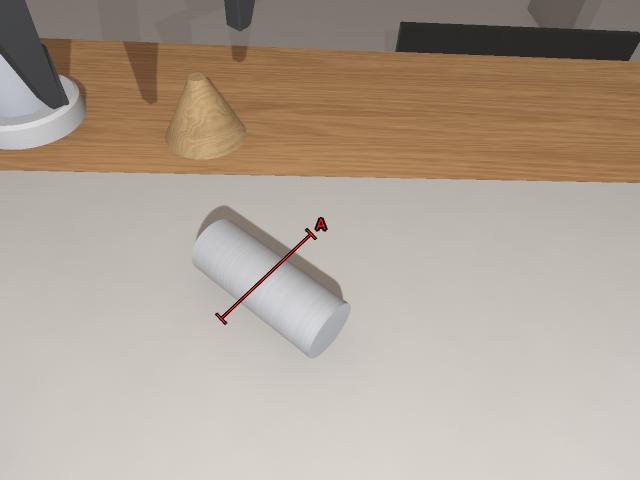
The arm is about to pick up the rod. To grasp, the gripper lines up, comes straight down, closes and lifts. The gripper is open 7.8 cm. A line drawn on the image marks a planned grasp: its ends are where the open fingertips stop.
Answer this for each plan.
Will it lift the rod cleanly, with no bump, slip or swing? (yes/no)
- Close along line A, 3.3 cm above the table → no
